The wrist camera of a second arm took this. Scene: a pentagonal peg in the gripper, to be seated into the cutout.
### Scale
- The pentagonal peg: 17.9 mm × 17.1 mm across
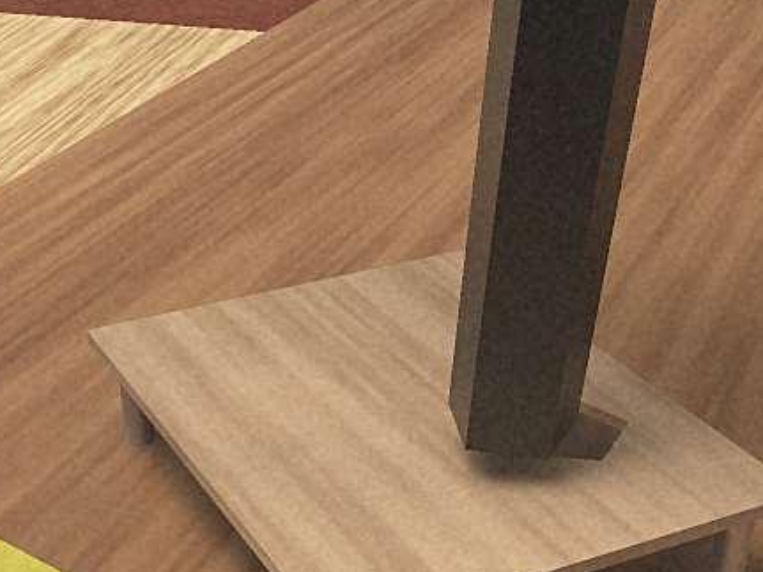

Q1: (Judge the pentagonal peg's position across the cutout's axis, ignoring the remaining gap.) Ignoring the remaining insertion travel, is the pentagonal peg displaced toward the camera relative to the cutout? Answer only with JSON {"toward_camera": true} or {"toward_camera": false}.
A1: {"toward_camera": true}
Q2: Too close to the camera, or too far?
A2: Too close.
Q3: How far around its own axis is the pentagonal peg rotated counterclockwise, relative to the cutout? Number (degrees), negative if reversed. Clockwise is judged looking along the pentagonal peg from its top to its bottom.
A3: 0
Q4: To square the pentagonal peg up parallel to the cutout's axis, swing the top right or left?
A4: left
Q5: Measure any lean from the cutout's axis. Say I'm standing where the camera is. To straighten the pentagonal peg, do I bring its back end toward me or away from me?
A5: Away
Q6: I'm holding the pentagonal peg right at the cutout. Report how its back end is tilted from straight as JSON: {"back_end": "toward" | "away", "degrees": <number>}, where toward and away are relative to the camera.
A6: {"back_end": "toward", "degrees": 4}
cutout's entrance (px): (558, 425)
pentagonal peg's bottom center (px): (510, 422)
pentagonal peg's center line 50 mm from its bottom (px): (566, 54)
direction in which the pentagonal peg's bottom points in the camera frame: [-0.03, 0.73, 0.68]
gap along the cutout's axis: 5.9 mm
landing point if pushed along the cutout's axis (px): (507, 460)
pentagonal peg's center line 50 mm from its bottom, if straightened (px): (543, 41)
